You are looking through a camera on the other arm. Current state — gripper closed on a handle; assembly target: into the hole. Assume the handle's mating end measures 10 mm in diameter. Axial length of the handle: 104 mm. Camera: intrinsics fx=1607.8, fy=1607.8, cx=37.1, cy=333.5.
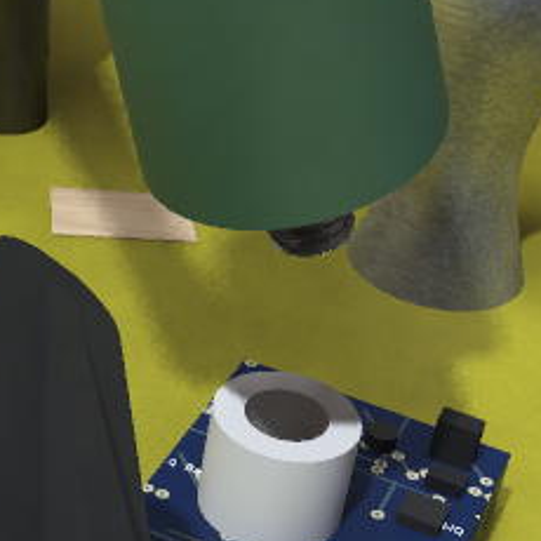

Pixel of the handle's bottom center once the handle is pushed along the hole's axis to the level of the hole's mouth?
(269, 443)
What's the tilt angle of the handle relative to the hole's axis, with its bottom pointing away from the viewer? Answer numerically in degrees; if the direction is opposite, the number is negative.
+11
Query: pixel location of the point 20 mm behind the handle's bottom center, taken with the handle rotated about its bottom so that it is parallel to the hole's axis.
(344, 71)
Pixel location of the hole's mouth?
(286, 415)
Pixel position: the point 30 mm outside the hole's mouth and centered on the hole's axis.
(328, 212)
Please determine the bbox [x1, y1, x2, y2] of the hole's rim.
[244, 389, 329, 441]
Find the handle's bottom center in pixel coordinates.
(312, 232)
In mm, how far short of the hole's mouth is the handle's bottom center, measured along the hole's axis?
30.8 mm
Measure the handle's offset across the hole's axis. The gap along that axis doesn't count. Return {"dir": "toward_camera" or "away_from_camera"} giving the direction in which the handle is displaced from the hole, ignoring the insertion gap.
{"dir": "toward_camera"}
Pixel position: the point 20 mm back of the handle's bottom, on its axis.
(281, 86)
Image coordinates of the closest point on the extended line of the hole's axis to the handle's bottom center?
(330, 206)
